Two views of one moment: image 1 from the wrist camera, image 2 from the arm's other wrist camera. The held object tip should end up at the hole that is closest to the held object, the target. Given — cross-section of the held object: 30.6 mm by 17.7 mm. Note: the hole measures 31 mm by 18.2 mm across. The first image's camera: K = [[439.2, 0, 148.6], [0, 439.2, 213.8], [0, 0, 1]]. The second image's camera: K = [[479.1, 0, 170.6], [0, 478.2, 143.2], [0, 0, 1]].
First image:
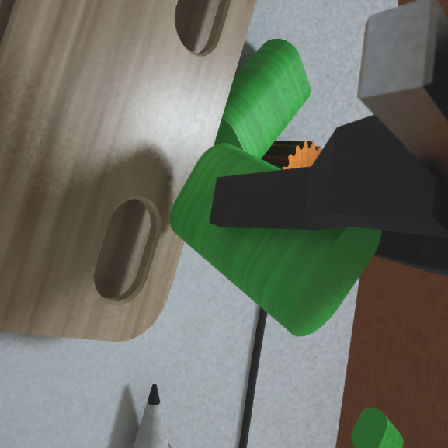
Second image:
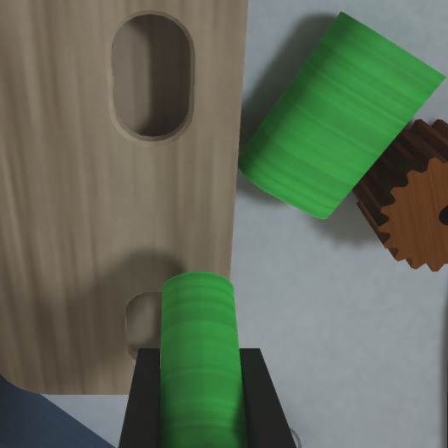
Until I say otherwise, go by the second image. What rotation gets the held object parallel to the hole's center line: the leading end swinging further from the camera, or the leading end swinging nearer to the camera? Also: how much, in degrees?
18 degrees further
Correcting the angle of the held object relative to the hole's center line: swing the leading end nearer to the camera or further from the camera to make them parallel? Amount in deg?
18 degrees further
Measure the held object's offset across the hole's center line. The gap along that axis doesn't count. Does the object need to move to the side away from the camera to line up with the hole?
Yes
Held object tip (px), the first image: (205,191)
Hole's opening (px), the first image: (128,251)
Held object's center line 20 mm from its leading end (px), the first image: (252,222)
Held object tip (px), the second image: (197,303)
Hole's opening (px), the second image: (155,333)
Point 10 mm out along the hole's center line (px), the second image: (154,360)
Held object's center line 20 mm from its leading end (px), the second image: (199,385)
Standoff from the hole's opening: 12 mm
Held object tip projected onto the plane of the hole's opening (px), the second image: (194,272)
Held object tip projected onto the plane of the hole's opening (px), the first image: (177,187)
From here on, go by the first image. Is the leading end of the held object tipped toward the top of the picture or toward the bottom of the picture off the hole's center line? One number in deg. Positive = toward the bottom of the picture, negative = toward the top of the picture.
-18
